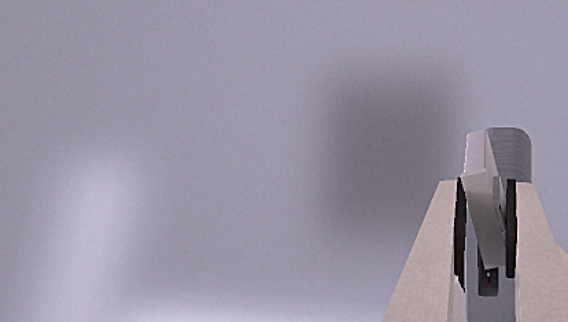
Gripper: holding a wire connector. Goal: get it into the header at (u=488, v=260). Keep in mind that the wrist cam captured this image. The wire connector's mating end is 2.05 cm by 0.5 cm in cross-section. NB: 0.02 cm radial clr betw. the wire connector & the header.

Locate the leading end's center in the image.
[486, 168]
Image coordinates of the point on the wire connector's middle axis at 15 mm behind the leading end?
[486, 195]
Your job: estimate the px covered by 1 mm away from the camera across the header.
3.4
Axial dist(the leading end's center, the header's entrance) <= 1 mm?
Yes
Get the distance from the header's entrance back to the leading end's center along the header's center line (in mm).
0
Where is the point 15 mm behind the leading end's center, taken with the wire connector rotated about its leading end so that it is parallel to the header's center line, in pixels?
[482, 195]
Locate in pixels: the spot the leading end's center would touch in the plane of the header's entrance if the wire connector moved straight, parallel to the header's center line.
[486, 167]
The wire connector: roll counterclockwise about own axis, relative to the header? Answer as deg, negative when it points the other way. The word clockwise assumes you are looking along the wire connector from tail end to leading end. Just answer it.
12.8
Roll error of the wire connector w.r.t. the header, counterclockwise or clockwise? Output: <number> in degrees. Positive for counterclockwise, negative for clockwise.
12.8
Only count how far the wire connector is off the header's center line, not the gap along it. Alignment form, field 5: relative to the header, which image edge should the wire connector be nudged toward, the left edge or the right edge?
Right edge
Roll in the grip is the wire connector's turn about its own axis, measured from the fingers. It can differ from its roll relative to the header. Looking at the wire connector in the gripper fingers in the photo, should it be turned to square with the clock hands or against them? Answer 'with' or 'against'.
with
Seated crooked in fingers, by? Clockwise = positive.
-14.6°
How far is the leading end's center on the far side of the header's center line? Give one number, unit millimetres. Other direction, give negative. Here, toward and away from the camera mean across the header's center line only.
-26
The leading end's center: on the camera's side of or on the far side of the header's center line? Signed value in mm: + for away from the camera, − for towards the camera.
-26
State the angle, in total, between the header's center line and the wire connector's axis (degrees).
3.2
